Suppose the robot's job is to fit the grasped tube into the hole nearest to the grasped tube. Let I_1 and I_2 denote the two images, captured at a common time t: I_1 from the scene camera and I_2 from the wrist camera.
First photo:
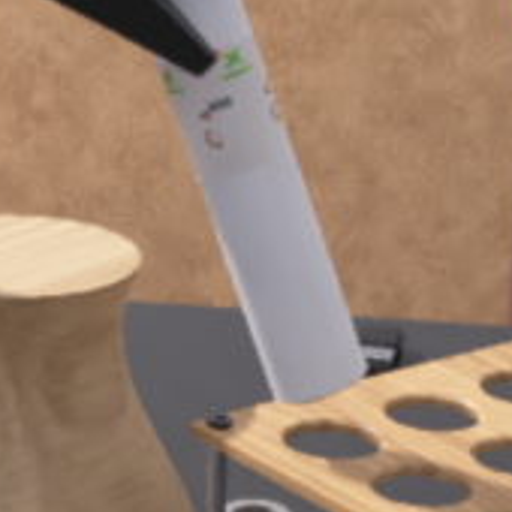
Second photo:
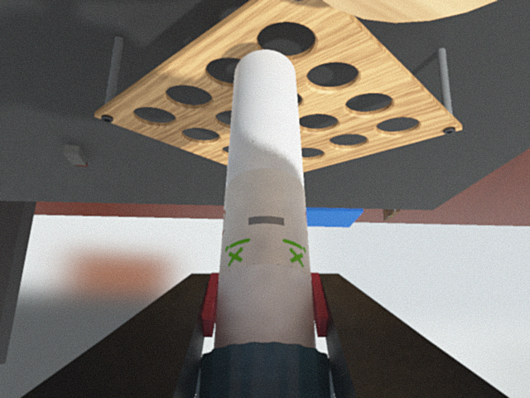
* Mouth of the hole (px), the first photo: (333, 438)
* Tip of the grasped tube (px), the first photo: (322, 385)
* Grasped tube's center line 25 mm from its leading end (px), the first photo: (289, 293)
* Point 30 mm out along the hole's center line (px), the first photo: (340, 326)
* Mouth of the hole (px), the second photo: (285, 44)
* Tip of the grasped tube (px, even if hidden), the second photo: (265, 75)
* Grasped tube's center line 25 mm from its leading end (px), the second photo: (265, 118)
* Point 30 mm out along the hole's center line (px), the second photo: (284, 109)
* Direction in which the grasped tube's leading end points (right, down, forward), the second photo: [0.00, -0.79, 0.61]
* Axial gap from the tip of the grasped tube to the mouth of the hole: 17 mm
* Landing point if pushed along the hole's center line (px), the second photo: (266, 38)
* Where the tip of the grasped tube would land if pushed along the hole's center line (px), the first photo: (318, 450)
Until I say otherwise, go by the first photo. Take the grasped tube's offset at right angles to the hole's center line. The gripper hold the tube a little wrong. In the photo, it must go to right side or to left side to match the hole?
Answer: Right side
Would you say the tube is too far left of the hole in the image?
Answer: Yes
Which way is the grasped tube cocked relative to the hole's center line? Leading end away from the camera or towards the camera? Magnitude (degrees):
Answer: 3° towards
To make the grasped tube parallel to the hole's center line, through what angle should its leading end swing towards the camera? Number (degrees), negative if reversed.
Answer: -3
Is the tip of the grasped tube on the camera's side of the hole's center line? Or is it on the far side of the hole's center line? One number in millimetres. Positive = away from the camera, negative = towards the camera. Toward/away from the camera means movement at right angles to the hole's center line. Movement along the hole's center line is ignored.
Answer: -8
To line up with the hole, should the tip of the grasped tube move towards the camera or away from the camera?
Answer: Away
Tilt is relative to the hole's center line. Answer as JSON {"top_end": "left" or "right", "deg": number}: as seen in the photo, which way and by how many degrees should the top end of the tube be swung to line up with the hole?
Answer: {"top_end": "right", "deg": 22}
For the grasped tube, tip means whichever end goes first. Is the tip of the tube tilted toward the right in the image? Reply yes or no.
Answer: yes
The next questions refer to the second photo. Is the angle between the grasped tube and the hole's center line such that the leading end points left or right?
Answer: Left
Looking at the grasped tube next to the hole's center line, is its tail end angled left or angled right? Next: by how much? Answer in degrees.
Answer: 2° right
